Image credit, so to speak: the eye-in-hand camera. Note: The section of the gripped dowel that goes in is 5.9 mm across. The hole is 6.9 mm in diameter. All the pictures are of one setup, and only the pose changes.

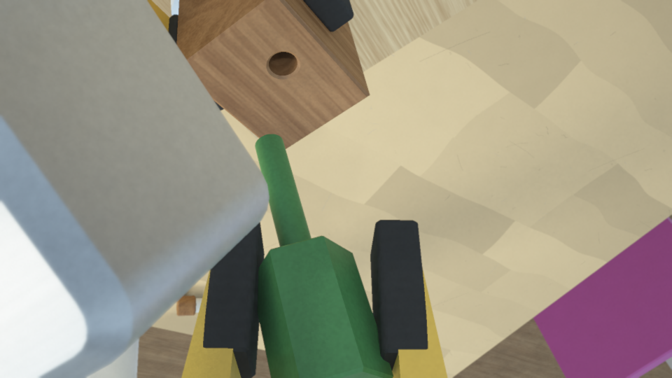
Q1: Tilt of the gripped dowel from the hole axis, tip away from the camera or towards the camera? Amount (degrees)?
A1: towards, 5.2 deg
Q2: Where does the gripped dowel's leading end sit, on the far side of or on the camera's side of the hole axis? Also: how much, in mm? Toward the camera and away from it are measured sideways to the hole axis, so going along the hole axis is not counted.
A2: camera's side, 0.4 mm
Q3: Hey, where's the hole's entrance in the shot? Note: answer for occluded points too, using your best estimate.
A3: (283, 65)

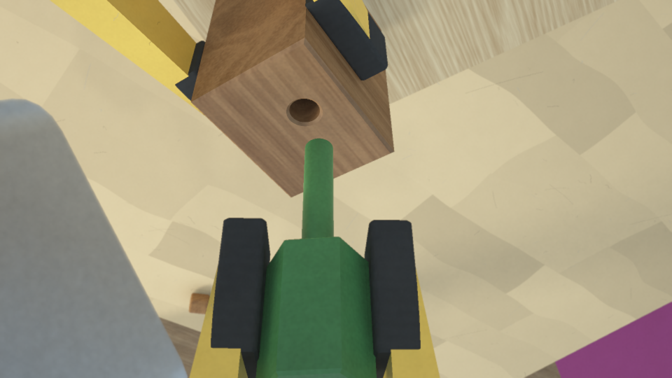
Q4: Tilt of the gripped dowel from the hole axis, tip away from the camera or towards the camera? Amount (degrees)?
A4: 0.0 deg
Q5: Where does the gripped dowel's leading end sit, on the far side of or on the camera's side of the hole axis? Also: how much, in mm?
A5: far side, 0.2 mm
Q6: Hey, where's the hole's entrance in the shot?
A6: (304, 112)

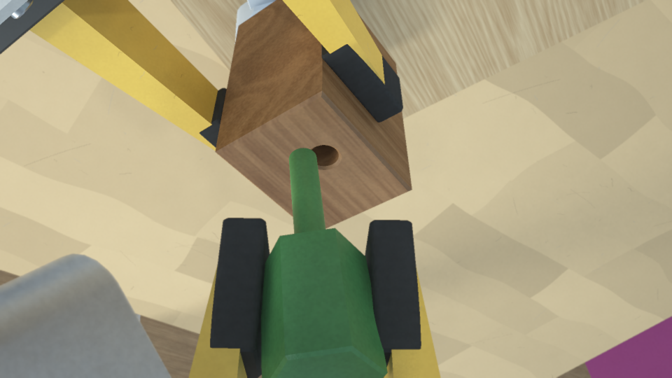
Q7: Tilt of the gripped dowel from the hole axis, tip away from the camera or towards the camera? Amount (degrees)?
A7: away, 6.9 deg
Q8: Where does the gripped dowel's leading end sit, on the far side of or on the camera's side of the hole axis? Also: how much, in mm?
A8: camera's side, 7.0 mm
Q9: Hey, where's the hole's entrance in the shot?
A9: (324, 157)

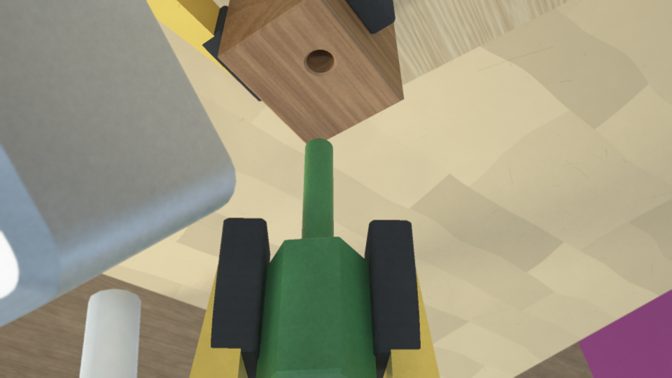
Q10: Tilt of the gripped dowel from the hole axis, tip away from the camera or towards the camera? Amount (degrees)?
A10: 0.0 deg
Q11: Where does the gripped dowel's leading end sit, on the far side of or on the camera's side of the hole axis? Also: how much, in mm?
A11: 0.0 mm
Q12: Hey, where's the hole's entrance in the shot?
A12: (320, 62)
